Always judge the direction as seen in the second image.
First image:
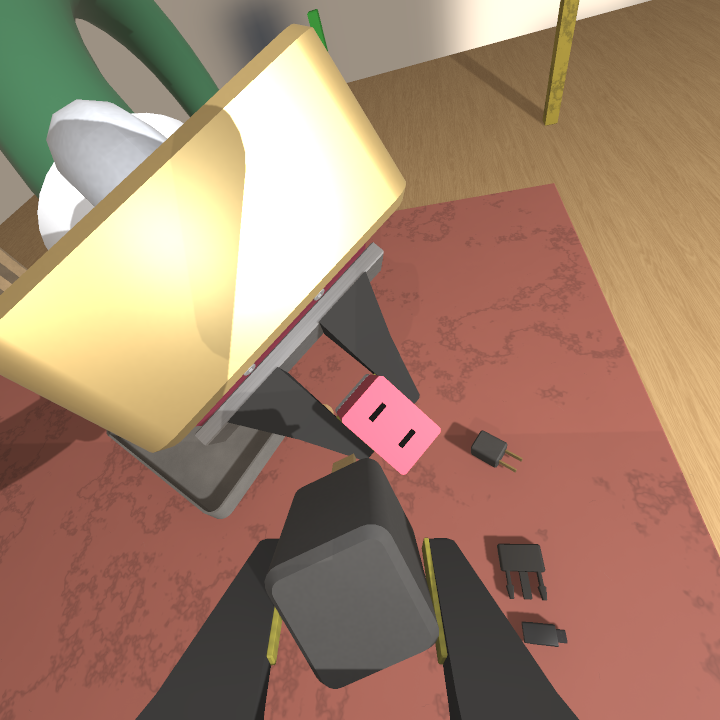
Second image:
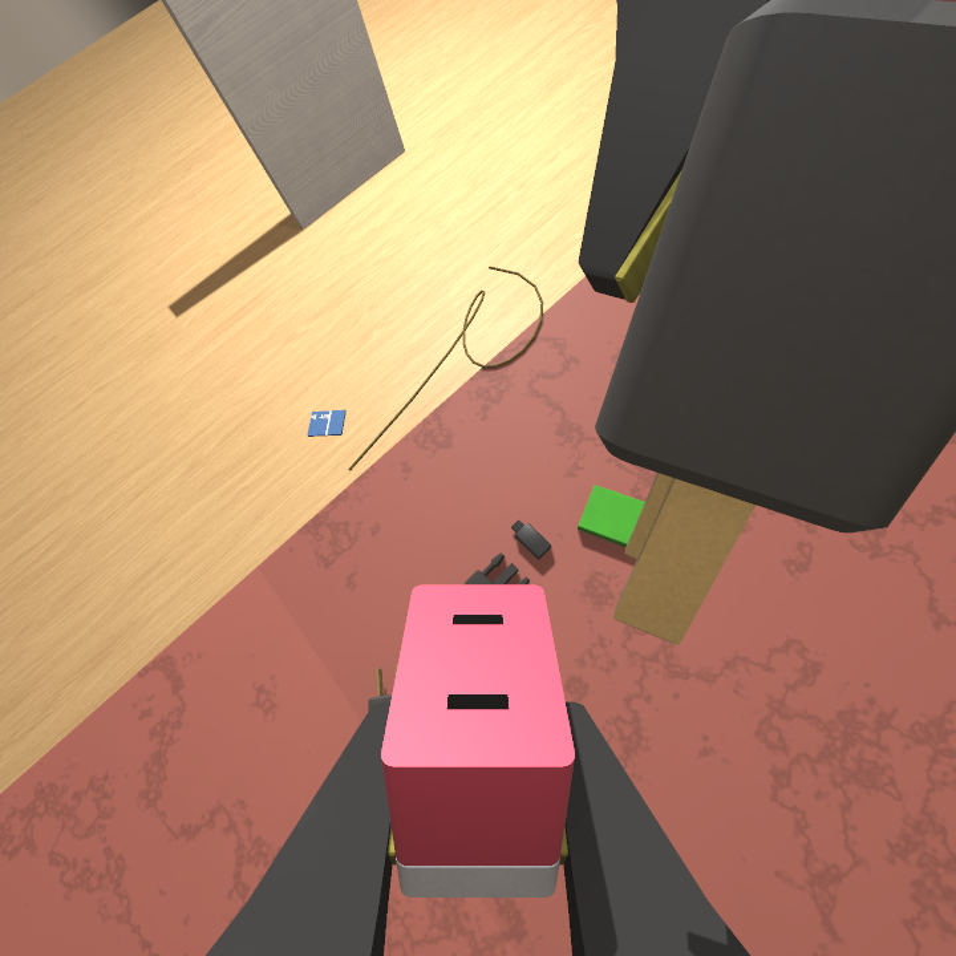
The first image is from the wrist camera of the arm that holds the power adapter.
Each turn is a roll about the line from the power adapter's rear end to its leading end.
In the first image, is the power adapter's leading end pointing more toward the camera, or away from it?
Away
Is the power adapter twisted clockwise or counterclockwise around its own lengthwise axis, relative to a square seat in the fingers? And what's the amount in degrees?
Counterclockwise, 26°
